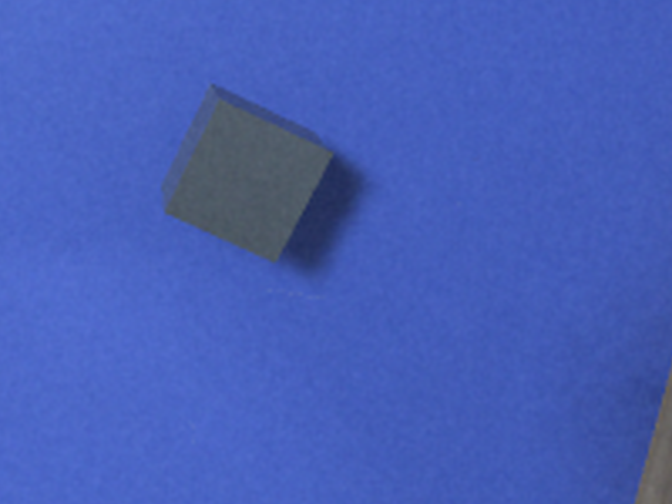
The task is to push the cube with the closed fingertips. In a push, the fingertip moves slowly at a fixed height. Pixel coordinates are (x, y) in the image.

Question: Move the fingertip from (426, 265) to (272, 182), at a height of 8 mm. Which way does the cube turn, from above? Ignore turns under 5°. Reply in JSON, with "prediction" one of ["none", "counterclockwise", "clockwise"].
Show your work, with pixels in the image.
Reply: In the image, it goes mostly left.
The center of mass is at (242, 169). Projected to the push's height, it's at (239, 164).
The push's line passes through the center of mass.
Pushing left, through the center of mass, slides it with almost no turn.
Answer: {"prediction": "none"}
